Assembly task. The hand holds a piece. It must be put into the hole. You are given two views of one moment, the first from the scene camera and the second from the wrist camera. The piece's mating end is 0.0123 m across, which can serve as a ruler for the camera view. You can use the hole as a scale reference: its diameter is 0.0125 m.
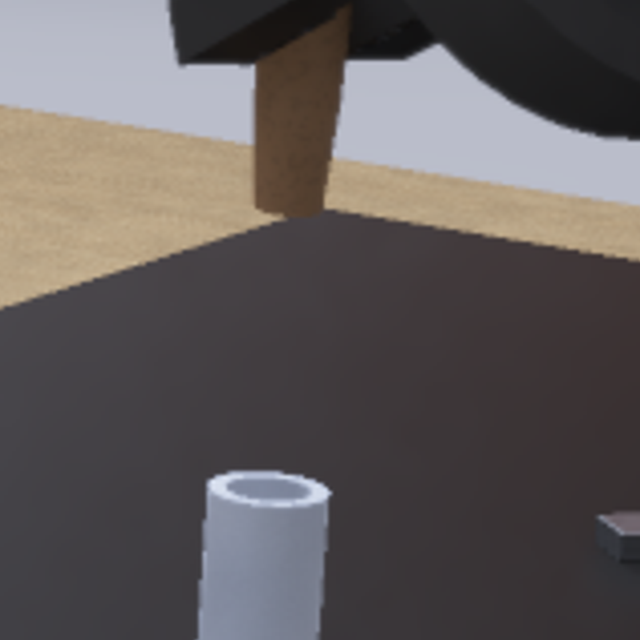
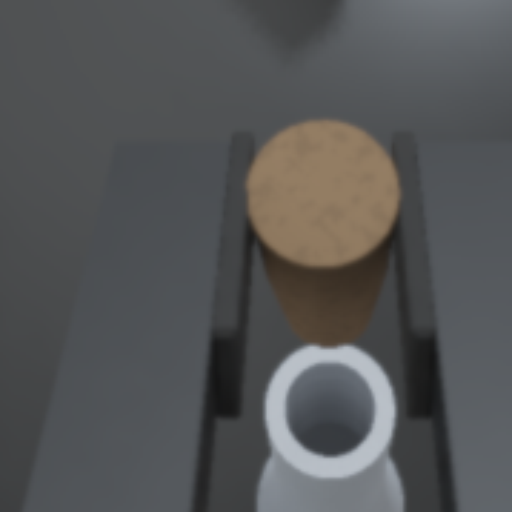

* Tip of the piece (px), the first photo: (288, 208)
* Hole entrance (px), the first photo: (268, 489)
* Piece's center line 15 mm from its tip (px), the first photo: (297, 105)
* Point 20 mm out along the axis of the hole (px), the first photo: (278, 355)
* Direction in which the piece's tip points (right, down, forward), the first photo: [-0.07, 0.95, 0.31]
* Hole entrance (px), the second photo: (330, 408)
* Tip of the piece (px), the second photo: (328, 302)
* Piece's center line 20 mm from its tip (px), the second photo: (325, 240)
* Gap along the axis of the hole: 41.5 mm
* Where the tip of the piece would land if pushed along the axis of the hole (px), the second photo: (329, 407)
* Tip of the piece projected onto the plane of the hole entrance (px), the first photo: (267, 488)

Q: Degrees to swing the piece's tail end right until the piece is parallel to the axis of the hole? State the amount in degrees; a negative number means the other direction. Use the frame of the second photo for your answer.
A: 1

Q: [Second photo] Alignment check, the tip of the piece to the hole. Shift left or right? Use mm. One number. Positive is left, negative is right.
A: -0.1

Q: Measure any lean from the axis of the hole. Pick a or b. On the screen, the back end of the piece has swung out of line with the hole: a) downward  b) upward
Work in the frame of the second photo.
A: a

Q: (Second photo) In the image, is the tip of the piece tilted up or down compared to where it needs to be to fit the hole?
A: up

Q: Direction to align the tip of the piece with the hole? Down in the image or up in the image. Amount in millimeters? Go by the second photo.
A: 0.0 mm
